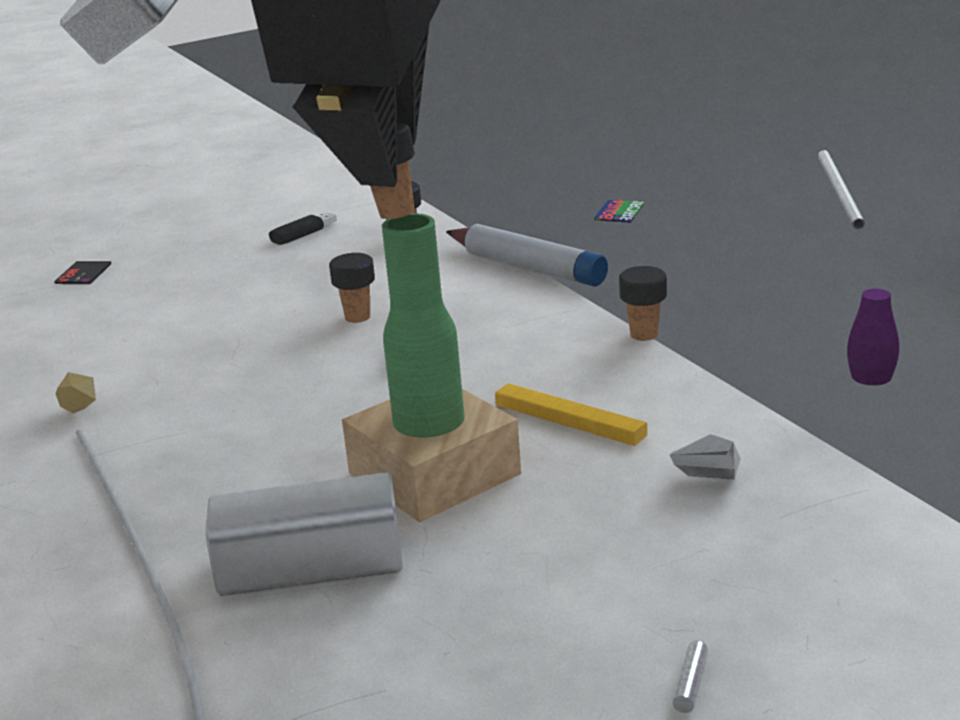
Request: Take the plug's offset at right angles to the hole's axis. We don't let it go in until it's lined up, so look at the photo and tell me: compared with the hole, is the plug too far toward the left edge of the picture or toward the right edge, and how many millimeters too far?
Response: Toward the left edge, 4 mm
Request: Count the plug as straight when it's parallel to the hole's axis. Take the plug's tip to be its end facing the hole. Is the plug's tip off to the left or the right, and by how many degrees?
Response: The right, 6°
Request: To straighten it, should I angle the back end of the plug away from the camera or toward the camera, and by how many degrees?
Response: Toward the camera, 7 degrees
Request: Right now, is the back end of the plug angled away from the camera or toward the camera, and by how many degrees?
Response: Away from the camera, 7 degrees
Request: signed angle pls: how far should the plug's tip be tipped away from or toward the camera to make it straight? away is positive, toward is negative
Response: +7°
